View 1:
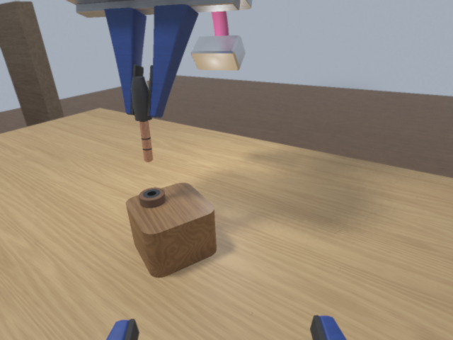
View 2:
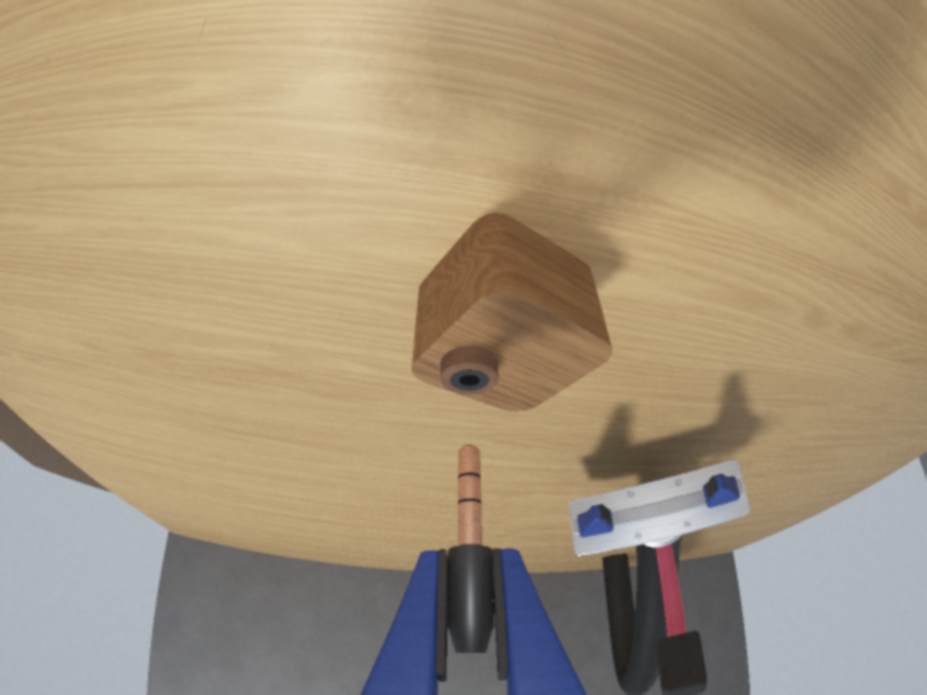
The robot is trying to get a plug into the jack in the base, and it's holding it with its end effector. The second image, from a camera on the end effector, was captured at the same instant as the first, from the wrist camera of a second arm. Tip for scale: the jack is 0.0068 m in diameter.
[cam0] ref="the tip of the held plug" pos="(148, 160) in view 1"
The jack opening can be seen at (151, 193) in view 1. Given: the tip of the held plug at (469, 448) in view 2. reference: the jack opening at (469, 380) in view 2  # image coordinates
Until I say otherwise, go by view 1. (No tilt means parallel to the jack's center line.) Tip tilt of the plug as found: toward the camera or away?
As found, the tip is tilted 2° toward the camera.

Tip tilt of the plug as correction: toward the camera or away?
As correction, the tip should be tilted 2° away from the camera.

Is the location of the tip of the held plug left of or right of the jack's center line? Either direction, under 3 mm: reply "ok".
ok

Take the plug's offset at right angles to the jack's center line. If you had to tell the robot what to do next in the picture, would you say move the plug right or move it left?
I'd say move it left.

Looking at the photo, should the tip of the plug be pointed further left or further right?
It should be pointed further right.

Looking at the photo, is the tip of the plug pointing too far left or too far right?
It's pointing too far left.

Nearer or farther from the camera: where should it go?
nearer

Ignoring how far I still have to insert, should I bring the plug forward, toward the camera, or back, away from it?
I should bring it forward.

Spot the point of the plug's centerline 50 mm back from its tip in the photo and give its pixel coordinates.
(140, 88)

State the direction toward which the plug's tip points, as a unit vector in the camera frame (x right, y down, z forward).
[0.02, 0.92, 0.39]

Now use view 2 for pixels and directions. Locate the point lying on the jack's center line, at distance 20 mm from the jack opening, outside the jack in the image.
(470, 436)

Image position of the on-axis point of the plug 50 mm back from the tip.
(470, 625)

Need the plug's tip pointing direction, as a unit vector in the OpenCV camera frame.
[0.00, -0.76, 0.64]

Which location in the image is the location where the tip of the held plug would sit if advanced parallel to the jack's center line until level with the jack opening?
(468, 375)

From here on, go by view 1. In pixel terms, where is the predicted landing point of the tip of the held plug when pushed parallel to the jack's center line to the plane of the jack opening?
(153, 191)
